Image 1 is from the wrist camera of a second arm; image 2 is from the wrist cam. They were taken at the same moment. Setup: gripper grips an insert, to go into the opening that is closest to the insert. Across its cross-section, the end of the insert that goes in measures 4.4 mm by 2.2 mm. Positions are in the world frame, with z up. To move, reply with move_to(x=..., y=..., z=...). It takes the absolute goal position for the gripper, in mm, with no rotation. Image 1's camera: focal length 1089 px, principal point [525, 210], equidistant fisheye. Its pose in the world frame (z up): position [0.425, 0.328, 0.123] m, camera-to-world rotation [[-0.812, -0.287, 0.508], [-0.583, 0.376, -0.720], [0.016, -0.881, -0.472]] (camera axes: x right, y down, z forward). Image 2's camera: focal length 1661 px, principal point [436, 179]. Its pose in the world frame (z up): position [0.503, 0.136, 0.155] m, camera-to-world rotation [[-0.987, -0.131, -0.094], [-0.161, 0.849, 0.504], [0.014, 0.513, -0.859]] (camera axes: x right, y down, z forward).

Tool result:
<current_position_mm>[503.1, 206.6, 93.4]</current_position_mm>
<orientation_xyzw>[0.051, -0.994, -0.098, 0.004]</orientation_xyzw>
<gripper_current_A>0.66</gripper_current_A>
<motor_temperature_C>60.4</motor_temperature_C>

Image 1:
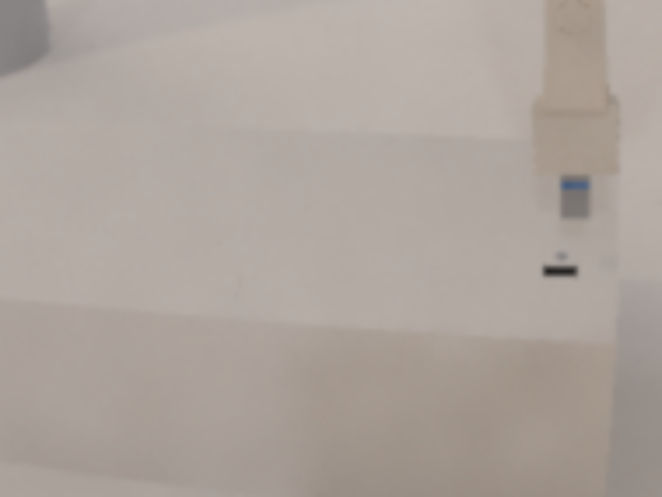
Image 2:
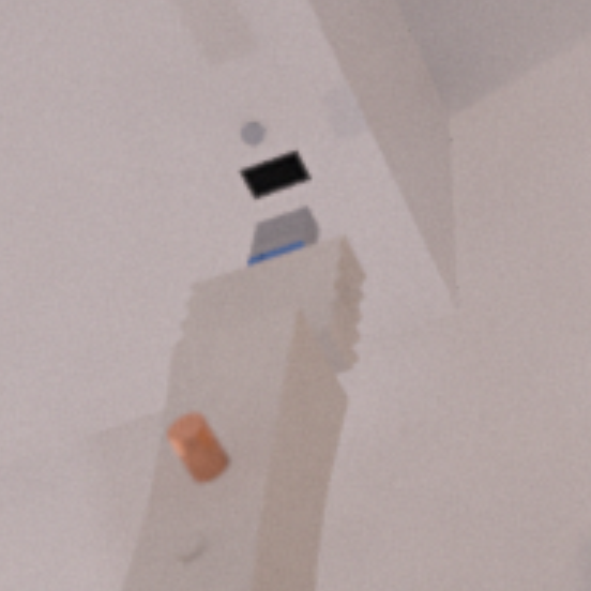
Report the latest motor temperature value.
60.4 C

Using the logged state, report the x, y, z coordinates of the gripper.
[503.1, 206.6, 93.4]

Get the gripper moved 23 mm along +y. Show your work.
Now at [503.1, 206.6, 93.4]
Move by [0.0, 23.0, 0.0]
x: 503.1 + 0.0 = 503.1
y: 206.6 + 23.0 = 229.6
z: 93.4 + 0.0 = 93.4
Answer: move_to(x=503.1, y=229.6, z=93.4)
